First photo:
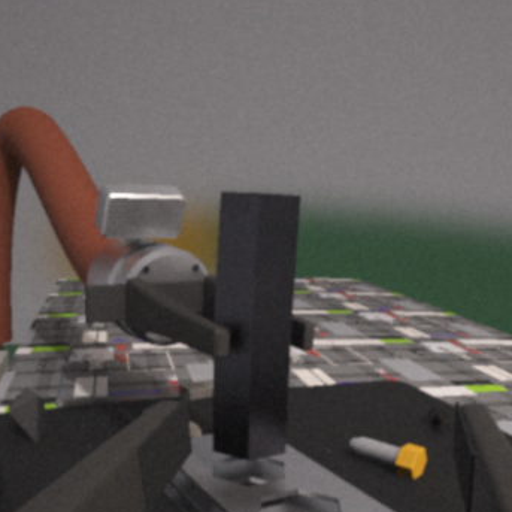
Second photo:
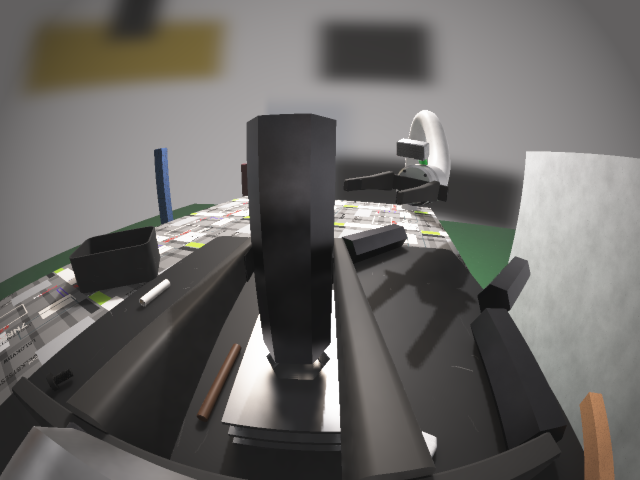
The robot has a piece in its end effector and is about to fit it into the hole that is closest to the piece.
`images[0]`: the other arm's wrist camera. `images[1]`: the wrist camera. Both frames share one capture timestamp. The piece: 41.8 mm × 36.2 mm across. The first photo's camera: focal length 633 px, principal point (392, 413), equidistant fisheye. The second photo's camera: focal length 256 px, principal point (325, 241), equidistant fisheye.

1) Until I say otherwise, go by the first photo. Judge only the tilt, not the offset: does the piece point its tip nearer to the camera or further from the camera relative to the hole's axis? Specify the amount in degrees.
0°
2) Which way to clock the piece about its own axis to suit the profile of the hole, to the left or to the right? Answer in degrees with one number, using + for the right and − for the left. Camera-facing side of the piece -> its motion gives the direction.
0
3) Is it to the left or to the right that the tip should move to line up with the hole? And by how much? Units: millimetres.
0 mm
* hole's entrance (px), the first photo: (249, 468)
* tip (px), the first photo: (249, 444)
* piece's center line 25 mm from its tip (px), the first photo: (250, 397)
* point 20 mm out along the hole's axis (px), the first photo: (249, 432)
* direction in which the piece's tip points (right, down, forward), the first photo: [-0.09, 0.95, 0.31]
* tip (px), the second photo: (296, 343)
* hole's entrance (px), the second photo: (297, 358)
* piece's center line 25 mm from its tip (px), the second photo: (294, 310)
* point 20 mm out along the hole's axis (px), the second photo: (296, 335)
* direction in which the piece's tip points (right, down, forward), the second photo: [-0.01, 0.94, 0.33]
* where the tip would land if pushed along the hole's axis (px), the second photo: (297, 358)
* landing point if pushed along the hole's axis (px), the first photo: (249, 468)
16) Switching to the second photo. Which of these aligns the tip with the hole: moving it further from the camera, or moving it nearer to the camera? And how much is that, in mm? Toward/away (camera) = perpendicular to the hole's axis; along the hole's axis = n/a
0 mm
